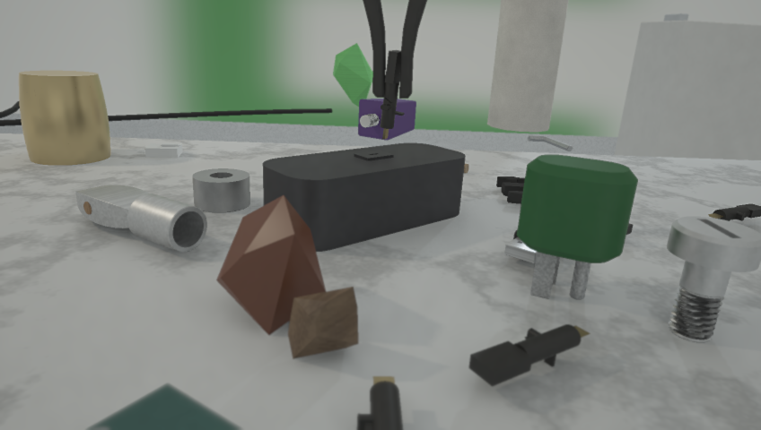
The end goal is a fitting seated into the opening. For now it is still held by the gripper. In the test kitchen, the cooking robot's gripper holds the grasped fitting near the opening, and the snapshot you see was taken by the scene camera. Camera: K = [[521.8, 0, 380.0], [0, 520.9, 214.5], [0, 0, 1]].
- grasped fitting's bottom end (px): [385, 138]
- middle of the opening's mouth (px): [373, 154]
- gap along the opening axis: 7.1 mm
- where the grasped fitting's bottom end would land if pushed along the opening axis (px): [384, 154]
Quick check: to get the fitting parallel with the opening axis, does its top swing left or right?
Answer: left
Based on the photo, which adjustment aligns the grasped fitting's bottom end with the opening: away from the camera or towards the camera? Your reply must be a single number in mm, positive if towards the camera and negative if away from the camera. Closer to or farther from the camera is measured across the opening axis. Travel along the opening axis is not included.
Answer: 1.1
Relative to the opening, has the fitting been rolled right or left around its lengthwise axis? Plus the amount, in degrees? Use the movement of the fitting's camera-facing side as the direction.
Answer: Can't tell exactly from this view: probably between 11.0° left and 32.0° right. I'd look again from closer, or from another side.
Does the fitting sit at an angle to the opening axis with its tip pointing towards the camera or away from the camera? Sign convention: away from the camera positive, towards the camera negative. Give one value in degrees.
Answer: 4.7
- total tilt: 6.1°
